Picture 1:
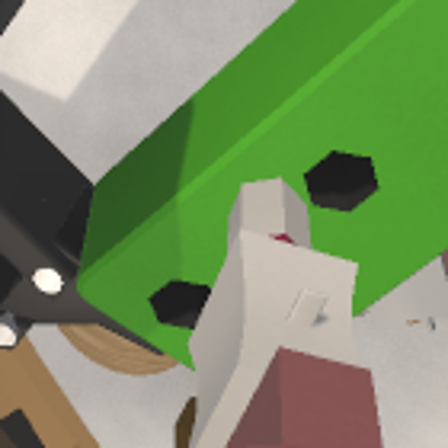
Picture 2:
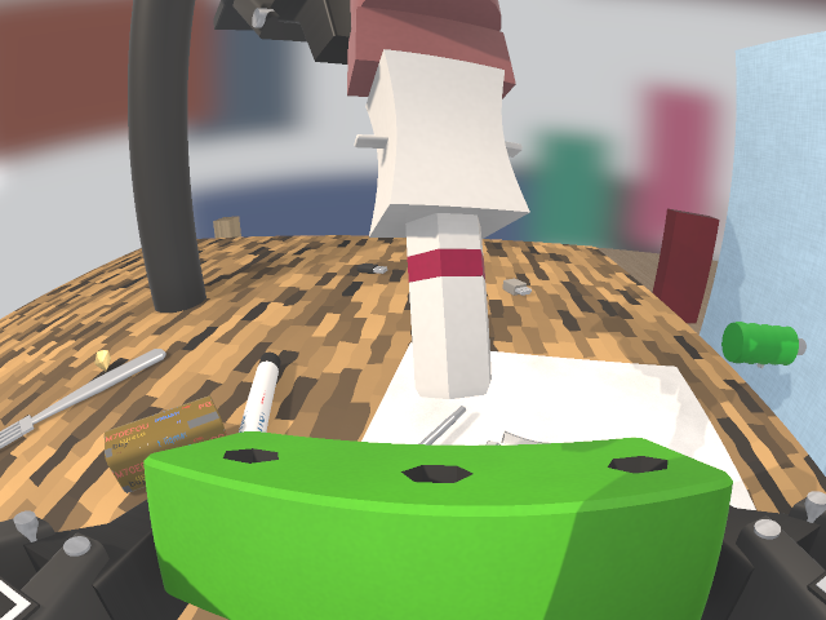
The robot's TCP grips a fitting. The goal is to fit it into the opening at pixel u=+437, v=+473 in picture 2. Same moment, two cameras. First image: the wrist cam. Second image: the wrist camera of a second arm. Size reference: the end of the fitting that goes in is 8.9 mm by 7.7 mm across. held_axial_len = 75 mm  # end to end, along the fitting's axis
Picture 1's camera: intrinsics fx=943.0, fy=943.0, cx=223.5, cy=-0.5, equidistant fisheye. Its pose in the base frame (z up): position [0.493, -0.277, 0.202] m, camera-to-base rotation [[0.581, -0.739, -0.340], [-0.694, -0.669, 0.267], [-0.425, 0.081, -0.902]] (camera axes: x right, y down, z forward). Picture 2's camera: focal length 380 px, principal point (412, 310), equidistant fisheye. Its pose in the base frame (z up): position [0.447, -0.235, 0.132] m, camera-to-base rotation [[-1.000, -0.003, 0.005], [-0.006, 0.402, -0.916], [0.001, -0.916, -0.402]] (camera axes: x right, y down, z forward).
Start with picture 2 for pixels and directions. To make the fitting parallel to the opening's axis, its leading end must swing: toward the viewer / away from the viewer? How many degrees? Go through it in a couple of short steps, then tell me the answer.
If it were straight, the fitting would be seen about 86° from end-on
It's seen about 81° from end-on
Its rear end leans 86 - 81 = 5° toward the viewer, so its leading end points away from the viewer
So: toward, 5°

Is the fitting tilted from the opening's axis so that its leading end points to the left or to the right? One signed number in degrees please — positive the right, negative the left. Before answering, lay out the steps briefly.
Leading end at (455, 392)
50 mm back along its center line: (424, 22)
If it were straight, that would be at (444, 40)
The difference has a component of 19.1 px to the left
At about 6.82 px/mm, that's 19.1 / 6.82 = 2.8 mm
Its rear end leans asin(2.8 / 50) = 3° that way, so its leading end points to the right
So: 3

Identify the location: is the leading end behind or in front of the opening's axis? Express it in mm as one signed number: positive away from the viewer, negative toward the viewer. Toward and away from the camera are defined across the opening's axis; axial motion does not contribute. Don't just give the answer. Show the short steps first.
Picture 2: leading end at (455, 392), opening at (437, 473)
Picture 1: leading end at (267, 206), opening at (341, 182)
Let g be the gap along the axis, d the offset away from picture 2's camera, and s the offset to the right in picture 2
s ≈ 2.1 mm
In picture 2 it looks 8.7 mm out along the axis: 0.96 g + 0.28 d - 0.01 s = 8.7
In picture 1 it looks -8.7 mm across the axis (right is positive): 0.61 d - 0.79 s = -8.7
Solving: g = 12.5 mm, d = -11.5 mm
So: -11.5
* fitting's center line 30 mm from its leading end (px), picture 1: (273, 386)
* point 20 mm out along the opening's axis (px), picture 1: (360, 286)
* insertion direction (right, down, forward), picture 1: [0.00, -0.42, 0.91]
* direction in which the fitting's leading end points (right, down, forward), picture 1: [0.02, -0.33, 0.94]
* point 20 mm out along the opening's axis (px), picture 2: (437, 332)
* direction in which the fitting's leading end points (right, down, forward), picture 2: [0.06, 1.00, -0.06]
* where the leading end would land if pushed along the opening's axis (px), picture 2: (453, 501)
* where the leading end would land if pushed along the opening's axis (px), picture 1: (263, 145)
